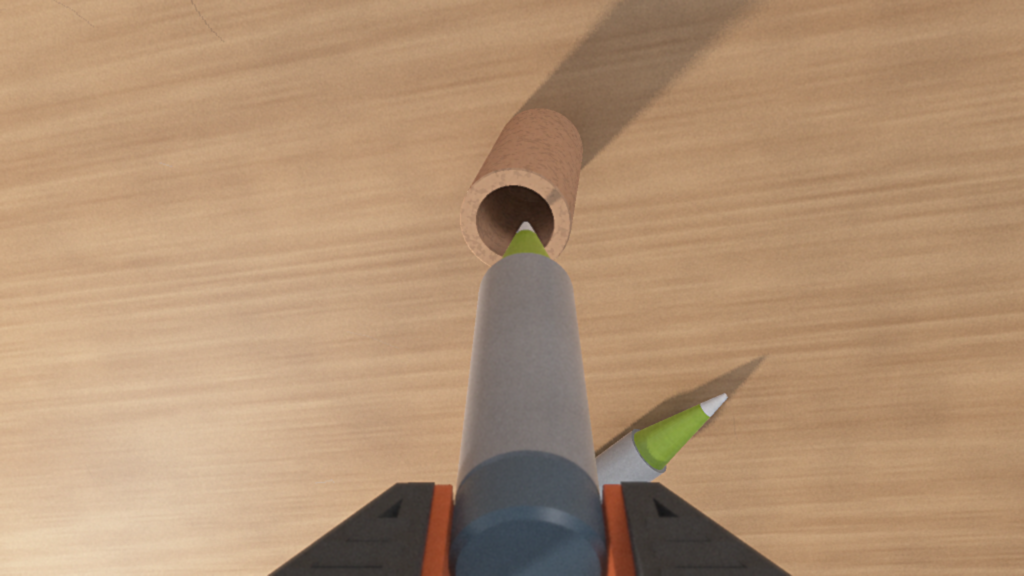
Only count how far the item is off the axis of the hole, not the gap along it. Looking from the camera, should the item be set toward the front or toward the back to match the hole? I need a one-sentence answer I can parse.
It should be set toward the back.
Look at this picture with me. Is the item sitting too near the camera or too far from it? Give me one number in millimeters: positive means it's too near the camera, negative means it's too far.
+1 mm
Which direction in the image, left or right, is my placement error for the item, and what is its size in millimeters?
Right, 3 mm
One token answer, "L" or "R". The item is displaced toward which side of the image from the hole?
R
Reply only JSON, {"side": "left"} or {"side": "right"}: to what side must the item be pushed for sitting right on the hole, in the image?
{"side": "left"}
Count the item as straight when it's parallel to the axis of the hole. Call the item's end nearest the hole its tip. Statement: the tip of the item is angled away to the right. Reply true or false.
false
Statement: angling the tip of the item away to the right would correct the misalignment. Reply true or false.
true
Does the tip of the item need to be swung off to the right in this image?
Yes.
